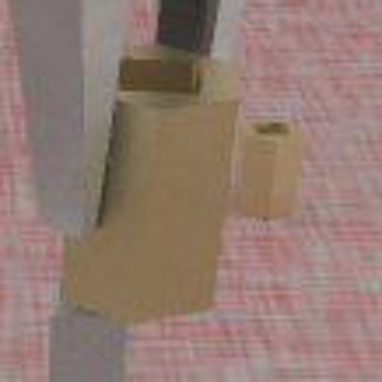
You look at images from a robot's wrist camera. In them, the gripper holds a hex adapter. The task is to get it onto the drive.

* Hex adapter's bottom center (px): [135, 285]
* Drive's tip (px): [92, 290]
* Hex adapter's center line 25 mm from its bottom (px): [155, 80]
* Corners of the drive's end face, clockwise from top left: [62, 274], [126, 278], [124, 306], [57, 303]
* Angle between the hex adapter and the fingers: 0.0°
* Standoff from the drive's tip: 0.7 mm
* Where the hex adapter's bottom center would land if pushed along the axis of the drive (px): [135, 291]

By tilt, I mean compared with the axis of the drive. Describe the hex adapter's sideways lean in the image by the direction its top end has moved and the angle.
Right, 1.7°

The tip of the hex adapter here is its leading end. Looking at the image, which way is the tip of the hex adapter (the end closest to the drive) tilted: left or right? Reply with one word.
left
